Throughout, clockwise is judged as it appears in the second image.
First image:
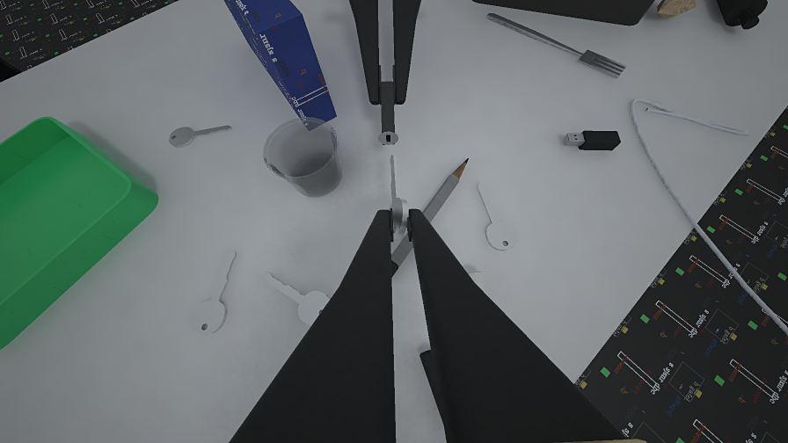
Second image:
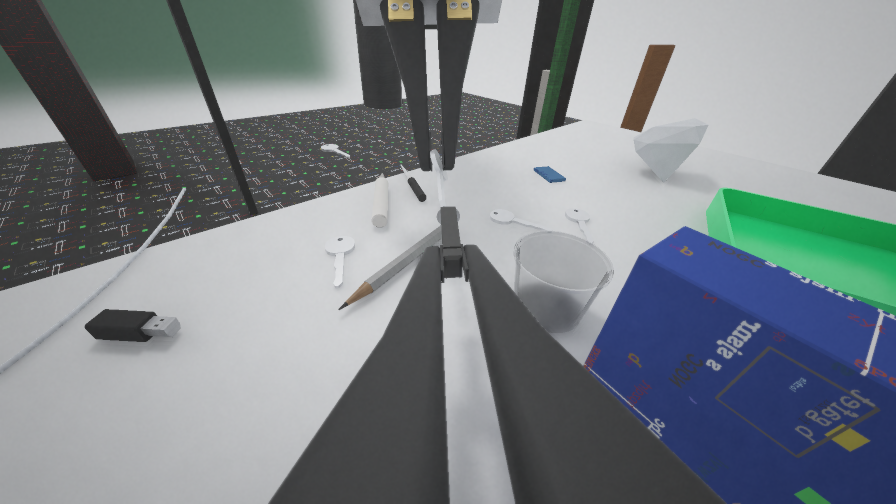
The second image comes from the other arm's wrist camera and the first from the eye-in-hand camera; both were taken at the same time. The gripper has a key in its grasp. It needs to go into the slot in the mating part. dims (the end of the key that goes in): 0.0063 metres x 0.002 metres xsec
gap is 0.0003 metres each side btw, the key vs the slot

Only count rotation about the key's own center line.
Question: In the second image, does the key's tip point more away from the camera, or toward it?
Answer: toward

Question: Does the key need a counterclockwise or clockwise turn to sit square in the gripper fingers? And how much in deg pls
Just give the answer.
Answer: clockwise, 23.1°
